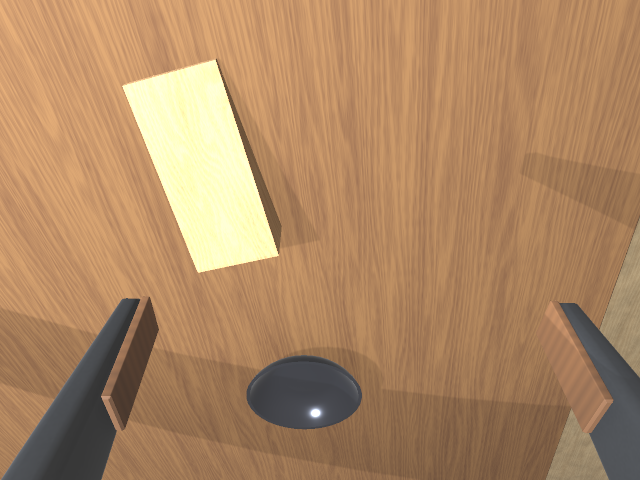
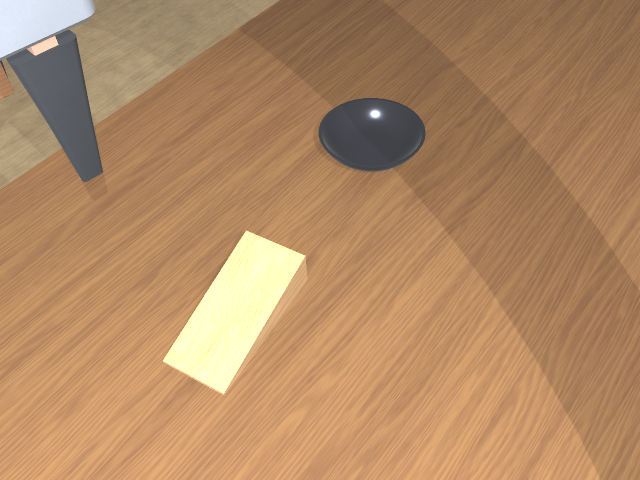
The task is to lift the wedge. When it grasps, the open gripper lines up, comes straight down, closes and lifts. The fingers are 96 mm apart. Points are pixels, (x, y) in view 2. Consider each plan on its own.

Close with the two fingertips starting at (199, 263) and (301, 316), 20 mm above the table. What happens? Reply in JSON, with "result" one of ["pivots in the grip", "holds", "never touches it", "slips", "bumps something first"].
{"result": "holds"}

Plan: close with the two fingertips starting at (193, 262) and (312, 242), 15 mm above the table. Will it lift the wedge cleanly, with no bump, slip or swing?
No.

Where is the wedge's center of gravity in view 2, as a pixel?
(248, 296)

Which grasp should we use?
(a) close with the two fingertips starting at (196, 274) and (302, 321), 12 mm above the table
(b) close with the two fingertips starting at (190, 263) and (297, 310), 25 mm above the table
(a)

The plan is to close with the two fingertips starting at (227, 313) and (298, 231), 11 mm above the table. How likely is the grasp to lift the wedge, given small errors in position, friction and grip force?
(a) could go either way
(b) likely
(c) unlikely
c

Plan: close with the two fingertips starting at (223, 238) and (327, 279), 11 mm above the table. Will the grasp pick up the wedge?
Yes.

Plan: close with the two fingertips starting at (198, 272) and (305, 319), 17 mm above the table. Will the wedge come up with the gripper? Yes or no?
Yes

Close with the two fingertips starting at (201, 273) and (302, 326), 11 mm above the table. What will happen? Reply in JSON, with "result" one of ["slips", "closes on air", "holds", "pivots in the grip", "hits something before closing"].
{"result": "holds"}
